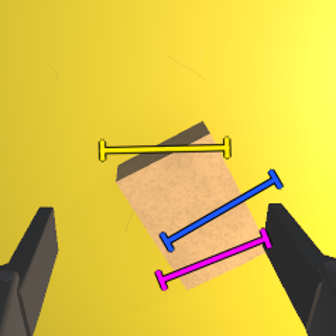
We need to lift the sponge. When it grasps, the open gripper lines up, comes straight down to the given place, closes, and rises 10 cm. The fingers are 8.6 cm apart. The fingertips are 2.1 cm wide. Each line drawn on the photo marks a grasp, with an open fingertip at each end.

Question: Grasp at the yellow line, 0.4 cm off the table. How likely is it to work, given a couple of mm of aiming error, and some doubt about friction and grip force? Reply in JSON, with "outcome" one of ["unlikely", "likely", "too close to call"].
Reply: {"outcome": "unlikely"}
